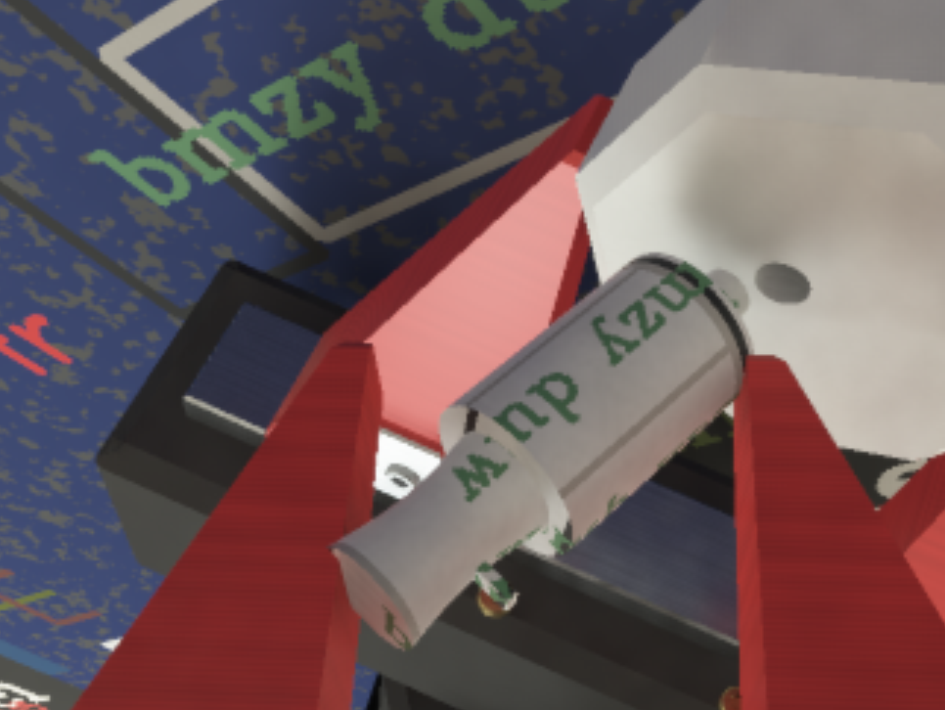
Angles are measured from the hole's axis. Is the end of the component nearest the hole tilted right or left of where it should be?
right

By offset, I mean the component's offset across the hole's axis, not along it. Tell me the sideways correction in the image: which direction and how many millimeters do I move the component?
Right, 4 mm

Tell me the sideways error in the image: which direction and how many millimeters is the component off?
Left, 4 mm

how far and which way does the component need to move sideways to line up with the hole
4 mm right
